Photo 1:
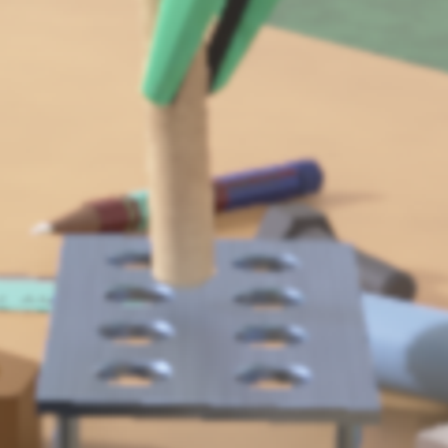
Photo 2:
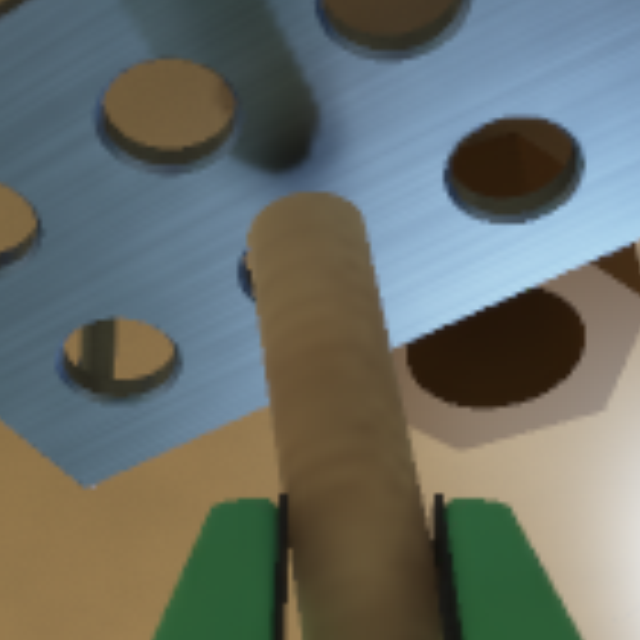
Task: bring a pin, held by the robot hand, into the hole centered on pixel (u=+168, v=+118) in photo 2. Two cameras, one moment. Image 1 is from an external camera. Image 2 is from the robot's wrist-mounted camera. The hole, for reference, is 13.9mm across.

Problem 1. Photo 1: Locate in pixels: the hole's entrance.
(267, 297)

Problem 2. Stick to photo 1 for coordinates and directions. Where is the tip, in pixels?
(185, 283)

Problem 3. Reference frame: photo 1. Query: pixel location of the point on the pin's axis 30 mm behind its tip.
(178, 139)

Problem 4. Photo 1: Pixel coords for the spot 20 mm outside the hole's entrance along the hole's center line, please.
(270, 202)

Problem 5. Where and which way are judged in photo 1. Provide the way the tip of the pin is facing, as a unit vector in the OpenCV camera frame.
[0.05, 0.92, 0.39]

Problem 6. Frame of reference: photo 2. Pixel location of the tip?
(304, 221)

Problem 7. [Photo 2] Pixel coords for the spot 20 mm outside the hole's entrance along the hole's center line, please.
(165, 249)

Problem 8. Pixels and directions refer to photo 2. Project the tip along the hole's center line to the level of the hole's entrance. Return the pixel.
(302, 196)

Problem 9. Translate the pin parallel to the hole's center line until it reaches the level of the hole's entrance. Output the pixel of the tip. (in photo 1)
(184, 302)

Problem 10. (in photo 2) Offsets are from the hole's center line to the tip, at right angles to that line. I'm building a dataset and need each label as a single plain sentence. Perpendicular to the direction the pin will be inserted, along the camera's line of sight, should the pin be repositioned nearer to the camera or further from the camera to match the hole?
It should be repositioned nearer to the camera.

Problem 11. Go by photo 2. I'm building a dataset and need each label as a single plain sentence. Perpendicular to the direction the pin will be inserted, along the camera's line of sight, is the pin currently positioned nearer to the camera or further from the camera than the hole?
It is positioned further from the camera.

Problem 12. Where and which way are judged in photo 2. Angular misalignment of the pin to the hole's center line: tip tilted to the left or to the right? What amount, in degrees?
Left, 4 degrees

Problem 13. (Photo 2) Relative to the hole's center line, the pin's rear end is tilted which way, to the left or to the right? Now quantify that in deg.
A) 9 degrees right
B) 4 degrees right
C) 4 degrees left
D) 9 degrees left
B

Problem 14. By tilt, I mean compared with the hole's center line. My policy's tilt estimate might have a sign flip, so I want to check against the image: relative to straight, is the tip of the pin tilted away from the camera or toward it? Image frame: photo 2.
The tip is tilted toward the camera.
